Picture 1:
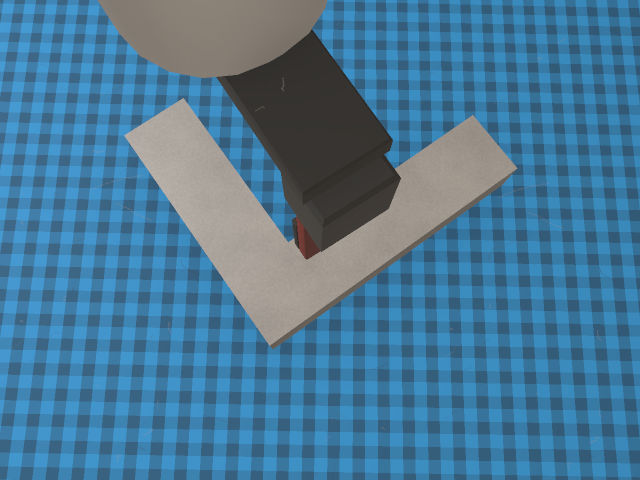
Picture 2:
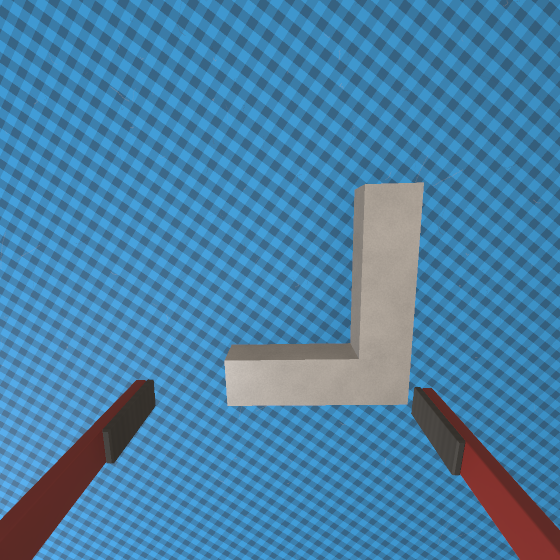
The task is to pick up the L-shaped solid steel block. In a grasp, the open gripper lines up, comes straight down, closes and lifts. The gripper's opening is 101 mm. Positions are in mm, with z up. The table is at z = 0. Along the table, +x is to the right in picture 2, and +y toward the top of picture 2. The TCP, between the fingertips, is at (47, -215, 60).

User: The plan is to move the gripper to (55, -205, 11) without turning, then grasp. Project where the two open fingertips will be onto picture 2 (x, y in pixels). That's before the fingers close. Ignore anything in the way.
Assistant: (208, 324) and (388, 328)

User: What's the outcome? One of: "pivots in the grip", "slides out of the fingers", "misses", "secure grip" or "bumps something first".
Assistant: bumps something first

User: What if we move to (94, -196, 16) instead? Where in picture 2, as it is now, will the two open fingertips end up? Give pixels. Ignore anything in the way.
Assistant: (277, 312) and (467, 316)
